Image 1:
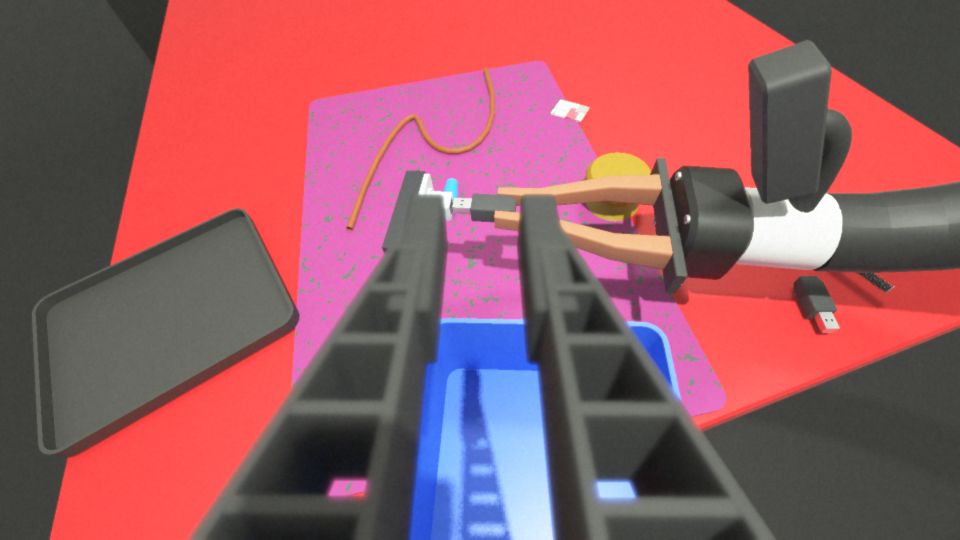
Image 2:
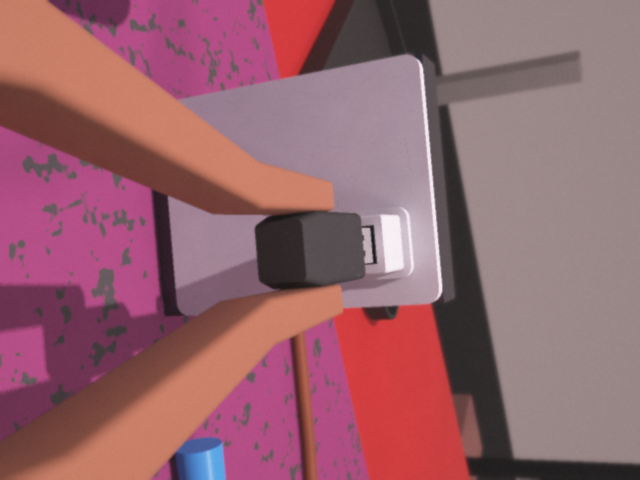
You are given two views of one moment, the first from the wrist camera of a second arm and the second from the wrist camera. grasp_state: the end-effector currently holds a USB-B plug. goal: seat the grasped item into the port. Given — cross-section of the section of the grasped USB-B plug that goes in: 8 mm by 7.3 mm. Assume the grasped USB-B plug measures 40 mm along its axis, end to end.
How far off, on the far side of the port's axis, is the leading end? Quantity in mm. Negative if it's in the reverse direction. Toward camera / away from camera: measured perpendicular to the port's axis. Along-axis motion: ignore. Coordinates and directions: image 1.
0

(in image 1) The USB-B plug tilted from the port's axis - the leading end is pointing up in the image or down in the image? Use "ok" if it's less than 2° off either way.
ok

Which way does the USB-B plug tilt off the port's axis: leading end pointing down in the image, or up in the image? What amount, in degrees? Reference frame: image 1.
0°

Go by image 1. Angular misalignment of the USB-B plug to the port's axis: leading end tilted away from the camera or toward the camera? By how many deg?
0°

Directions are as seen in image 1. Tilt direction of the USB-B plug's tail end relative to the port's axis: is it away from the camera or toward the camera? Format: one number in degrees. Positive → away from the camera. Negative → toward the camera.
0
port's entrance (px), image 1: (451, 206)
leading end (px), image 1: (453, 206)
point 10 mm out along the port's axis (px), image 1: (466, 207)
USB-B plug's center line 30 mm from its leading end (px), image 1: (500, 208)
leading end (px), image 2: (357, 246)
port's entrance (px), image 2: (358, 245)
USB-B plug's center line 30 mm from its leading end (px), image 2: (302, 250)
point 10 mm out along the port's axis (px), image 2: (343, 247)
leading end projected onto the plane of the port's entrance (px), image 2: (359, 246)
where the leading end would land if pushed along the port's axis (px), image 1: (451, 206)
